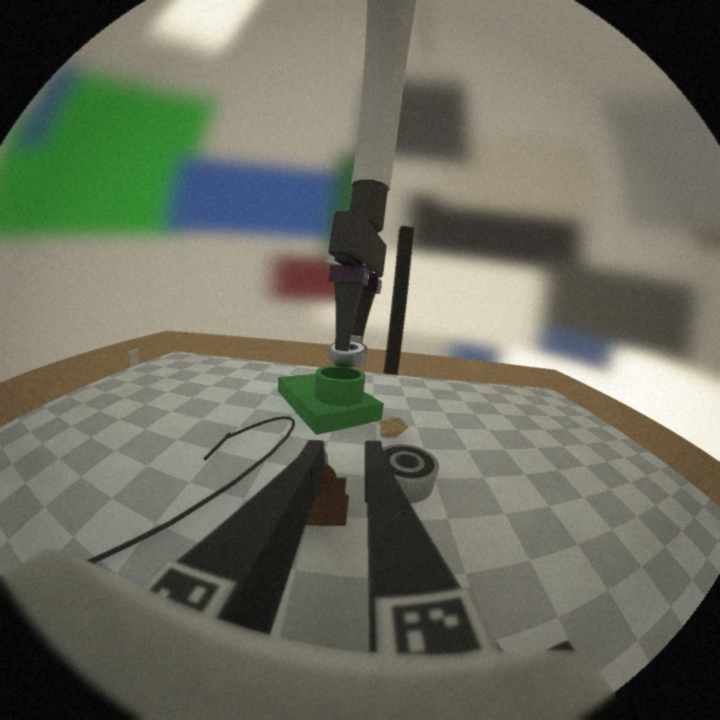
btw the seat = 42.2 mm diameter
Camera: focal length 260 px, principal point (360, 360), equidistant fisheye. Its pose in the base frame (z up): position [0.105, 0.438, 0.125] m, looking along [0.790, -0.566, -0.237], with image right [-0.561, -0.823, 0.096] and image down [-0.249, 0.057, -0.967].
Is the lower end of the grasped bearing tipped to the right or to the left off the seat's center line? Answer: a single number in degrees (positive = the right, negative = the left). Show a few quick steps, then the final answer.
Lower end at (347, 359)
10 mm back along its center line: (347, 351)
If it were straight, that would be at (348, 350)
The difference has a component of 0.6 px to the left
At about 0.92 px/mm, that's 0.6 / 0.92 = 0.7 mm
Its rear end leans asin(0.7 / 10) = 4° that way, so its lower end points to the right
Final answer: +4
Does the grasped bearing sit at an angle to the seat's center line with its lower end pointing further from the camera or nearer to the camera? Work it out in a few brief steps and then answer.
If it were straight, the grasped bearing would be seen about 76° from end-on
It's seen about 66° from end-on
Its rear end leans 76 - 66 = 10° nearer to the camera, so its lower end points further from the camera
Final answer: Further
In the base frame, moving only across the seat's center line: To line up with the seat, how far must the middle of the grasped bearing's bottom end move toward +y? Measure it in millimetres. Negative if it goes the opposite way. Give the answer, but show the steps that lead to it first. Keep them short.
Move to the right ≈ -6.5 mm, along [-0.53, -0.85, 0.00]
Move further from the camera ≈ -18.2 mm, along [0.85, -0.53, 0.00]
y: -6.5 × -0.85 + -18.2 × -0.53 = 15.2 mm
Final answer: +15.2
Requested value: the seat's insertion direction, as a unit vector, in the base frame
[0.00, 0.00, -1.00]
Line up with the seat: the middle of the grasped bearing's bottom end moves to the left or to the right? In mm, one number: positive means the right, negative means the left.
-6.5
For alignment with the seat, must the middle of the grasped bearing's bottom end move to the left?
Yes
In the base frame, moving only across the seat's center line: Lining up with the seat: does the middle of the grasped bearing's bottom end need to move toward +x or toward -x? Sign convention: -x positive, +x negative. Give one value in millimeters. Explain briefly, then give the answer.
Move to the right ≈ -6.5 mm, along [-0.53, -0.85, 0.00]
Move further from the camera ≈ -18.2 mm, along [0.85, -0.53, 0.00]
x: -6.5 × -0.53 + -18.2 × 0.85 = -12.0 mm
Final answer: +12.0
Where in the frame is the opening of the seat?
(340, 373)
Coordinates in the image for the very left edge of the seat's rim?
(320, 371)
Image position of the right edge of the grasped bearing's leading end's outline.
(366, 360)
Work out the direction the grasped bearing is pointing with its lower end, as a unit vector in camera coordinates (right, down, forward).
[-0.04, 0.92, 0.40]
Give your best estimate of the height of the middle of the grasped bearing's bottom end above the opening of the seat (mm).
10.5
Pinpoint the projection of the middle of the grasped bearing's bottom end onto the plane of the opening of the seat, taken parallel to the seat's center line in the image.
(346, 368)
